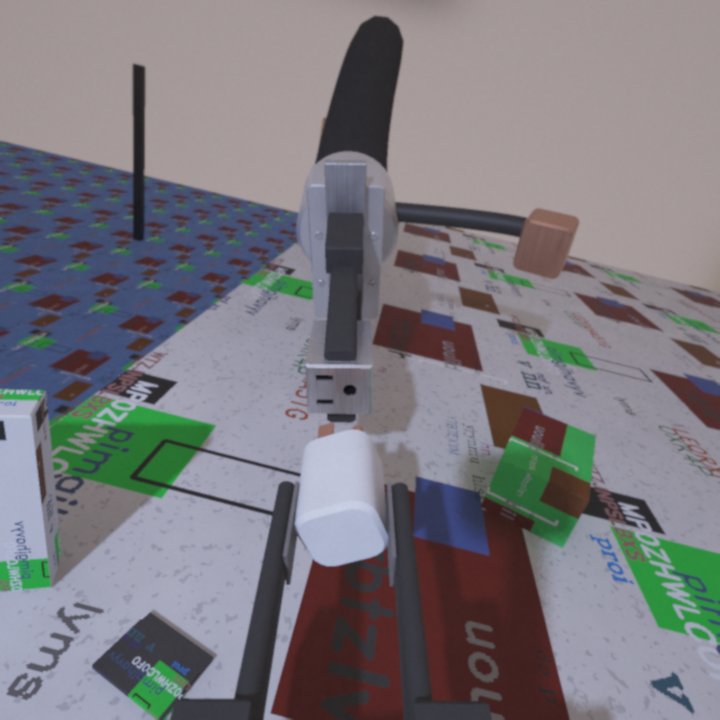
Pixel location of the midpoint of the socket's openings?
(336, 390)

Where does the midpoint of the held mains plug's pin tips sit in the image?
(343, 433)

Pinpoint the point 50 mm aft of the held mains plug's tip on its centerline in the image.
(342, 531)

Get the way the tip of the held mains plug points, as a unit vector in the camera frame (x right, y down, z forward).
[-0.02, -0.50, 0.86]

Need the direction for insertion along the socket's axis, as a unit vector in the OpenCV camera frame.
[0.00, -0.51, 0.86]

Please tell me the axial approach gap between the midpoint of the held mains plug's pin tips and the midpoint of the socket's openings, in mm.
20 mm

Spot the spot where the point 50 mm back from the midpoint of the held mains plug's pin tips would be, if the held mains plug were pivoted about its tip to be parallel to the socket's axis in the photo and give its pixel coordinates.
(339, 532)

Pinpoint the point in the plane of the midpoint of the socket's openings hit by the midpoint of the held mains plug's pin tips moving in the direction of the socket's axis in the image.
(345, 404)

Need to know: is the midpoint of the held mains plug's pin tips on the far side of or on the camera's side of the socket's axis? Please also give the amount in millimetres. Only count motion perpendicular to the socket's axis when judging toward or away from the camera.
Far side, 7 mm

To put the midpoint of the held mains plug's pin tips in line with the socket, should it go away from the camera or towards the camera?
Towards

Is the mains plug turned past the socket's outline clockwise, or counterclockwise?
counterclockwise

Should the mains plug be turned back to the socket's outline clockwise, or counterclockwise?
clockwise

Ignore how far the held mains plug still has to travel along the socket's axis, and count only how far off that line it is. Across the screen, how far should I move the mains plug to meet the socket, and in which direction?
4 mm to the left

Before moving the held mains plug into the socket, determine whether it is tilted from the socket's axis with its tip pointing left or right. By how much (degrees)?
Left, 1°
